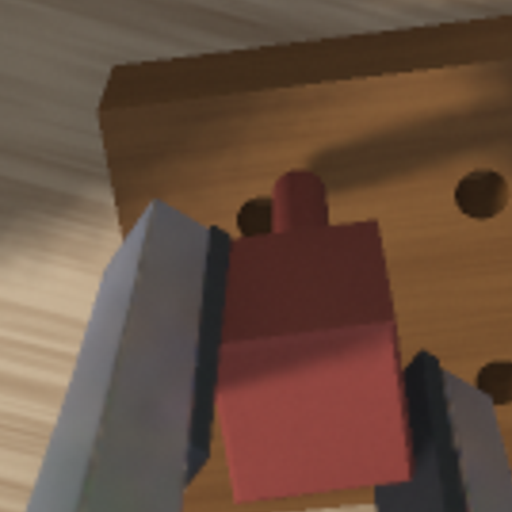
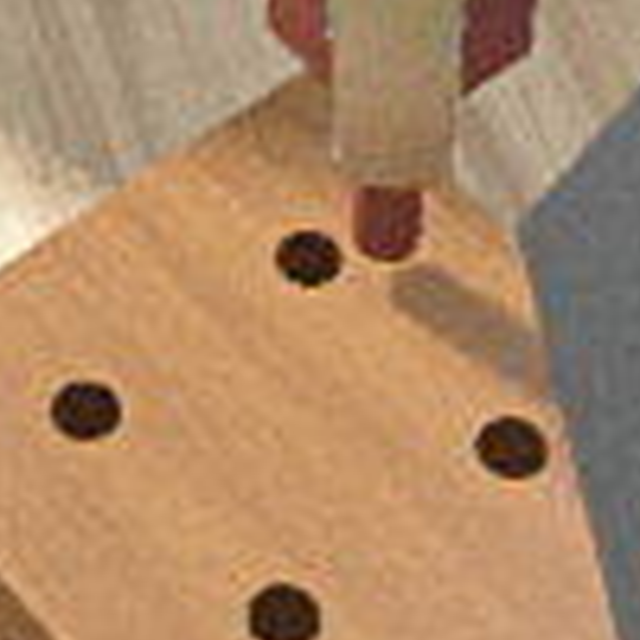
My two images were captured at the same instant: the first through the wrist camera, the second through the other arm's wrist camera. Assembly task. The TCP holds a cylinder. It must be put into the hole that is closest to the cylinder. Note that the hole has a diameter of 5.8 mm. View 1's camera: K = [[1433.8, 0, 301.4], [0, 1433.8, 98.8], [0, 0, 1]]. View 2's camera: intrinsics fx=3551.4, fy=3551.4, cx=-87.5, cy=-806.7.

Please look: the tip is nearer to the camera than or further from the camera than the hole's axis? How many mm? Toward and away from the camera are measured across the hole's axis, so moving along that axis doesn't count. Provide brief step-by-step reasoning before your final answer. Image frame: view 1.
View 1: tip at (299, 191), hole at (263, 221)
View 2: tip at (385, 240), hole at (309, 258)
Let g be the gap along the axis, d the offset away from view 1's camera, and s the offset to the right in view 1
s ≈ 3.6 mm
In view 1 it looks -3.2 mm out along the axis: 0.44 g + 0.9 d - 0.02 s = -3.2
In view 2 it looks 1.6 mm out along the axis: 0.63 g - 0.42 d - 0.65 s = 1.6
Solving: g = 3.0 mm, d = -4.9 mm
Final answer: nearer, 4.9 mm

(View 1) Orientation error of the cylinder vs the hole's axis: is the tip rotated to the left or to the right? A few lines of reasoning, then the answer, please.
Tip at (299, 191)
30 mm back along its center line: (308, 340)
If it were straight, that would be at (298, 344)
The difference has a component of 10.3 px to the right
At about 12.04 px/mm, that's 10.3 / 12.04 = 0.9 mm
Its tail end leans asin(0.9 / 30) = 2° that way, so its tip points to the left
Final answer: left

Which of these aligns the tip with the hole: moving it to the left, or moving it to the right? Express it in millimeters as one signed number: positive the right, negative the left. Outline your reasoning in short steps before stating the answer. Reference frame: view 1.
Tip at (299, 191), hole at (263, 221)
Gap along the axis ≈ 2.9 mm
Pushed straight in, it lands at (299, 179)
Its miss has a component of 33.9 px to the right
Scale that way ≈ 9.51 px/mm
Offset = 33.9 / 9.51 = 3.6 mm
Final answer: -3.6
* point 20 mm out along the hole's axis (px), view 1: (258, 316)
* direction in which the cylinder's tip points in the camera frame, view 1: [-0.03, -0.35, 0.94]
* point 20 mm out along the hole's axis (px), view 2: (310, 88)
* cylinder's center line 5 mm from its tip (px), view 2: (388, 199)
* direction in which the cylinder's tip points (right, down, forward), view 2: [0.03, 0.82, 0.57]
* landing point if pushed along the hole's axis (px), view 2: (384, 264)

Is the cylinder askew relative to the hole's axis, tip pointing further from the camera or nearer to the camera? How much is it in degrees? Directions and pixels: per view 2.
further, 1 deg
